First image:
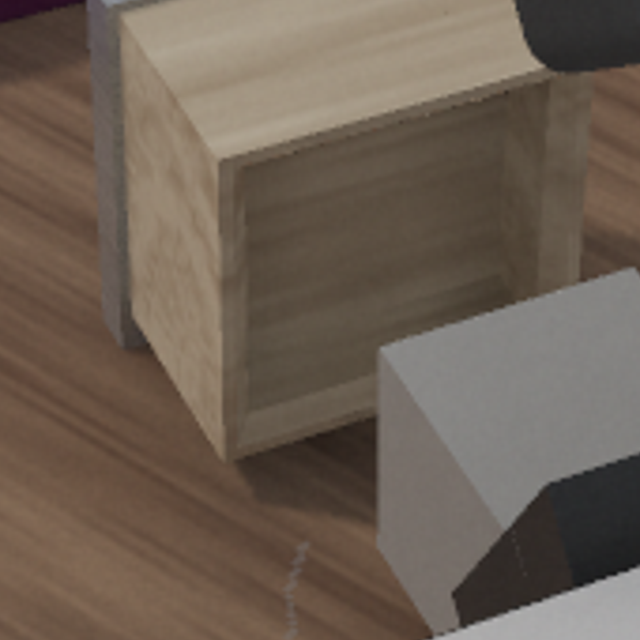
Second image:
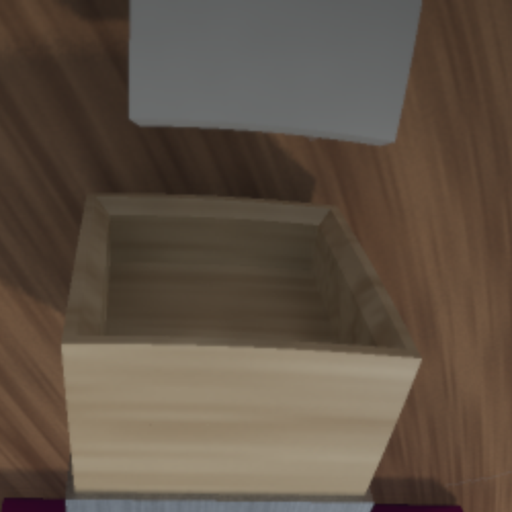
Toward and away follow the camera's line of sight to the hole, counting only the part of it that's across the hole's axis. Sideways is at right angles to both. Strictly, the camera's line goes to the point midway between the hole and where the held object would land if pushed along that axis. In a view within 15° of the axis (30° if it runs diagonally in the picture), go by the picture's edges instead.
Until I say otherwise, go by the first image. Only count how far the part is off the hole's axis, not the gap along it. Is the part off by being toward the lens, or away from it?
Away from the lens, 0.8 mm.
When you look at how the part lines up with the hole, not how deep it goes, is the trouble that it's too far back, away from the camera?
Yes
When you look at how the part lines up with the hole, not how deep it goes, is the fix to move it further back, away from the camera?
No
